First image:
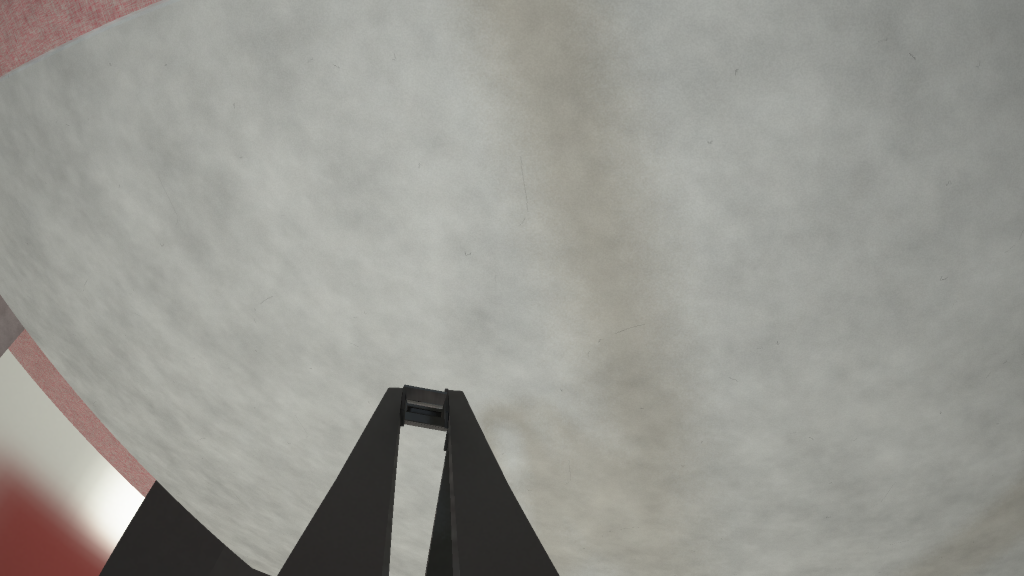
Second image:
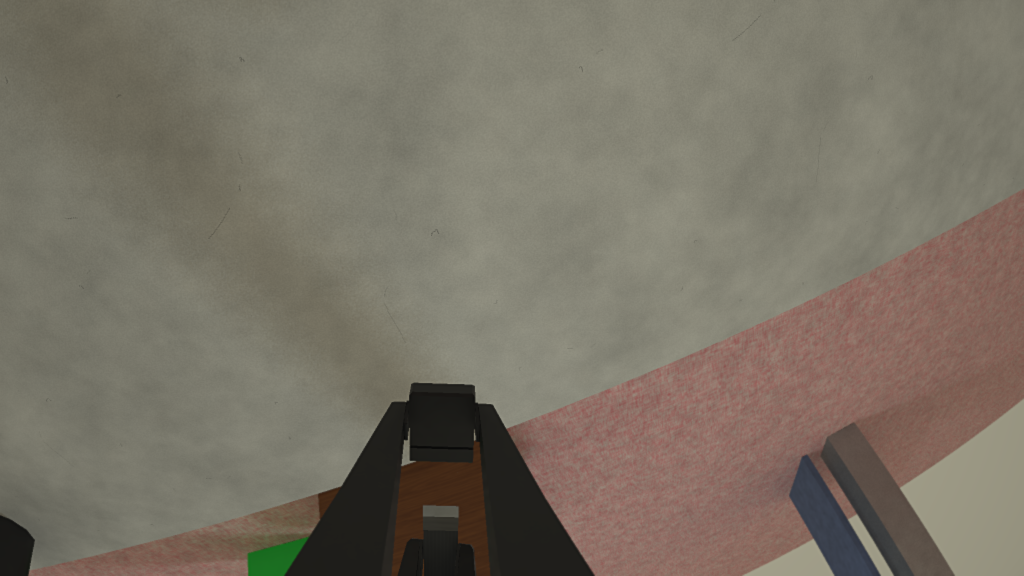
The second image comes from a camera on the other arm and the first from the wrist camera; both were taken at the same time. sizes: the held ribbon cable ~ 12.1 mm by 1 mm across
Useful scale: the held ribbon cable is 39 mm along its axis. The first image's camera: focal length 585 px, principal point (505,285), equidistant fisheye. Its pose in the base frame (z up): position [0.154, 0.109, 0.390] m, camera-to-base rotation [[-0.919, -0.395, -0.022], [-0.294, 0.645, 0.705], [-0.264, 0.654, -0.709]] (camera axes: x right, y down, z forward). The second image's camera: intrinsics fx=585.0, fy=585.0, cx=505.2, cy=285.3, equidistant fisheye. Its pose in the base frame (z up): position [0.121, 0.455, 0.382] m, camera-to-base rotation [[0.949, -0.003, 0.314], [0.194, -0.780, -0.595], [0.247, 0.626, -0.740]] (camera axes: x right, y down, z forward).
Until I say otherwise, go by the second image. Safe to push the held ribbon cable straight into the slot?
Yes. It's lined up and straight, so slide it straight in.
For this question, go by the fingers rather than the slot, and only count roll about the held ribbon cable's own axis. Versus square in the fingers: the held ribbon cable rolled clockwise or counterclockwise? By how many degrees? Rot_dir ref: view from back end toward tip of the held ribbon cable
8 degrees clockwise
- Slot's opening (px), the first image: (424,411)
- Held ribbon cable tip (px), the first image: (425,404)
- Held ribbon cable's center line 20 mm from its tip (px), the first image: (425,397)
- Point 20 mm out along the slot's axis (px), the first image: (424,406)
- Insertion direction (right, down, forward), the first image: [-0.14, 0.31, 0.94]
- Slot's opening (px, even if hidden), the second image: (441,455)
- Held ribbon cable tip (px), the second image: (440,506)
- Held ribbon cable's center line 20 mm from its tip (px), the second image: (440,551)
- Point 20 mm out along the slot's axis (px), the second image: (441,506)
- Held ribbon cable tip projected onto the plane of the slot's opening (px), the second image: (441,455)
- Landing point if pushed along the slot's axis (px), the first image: (424,410)
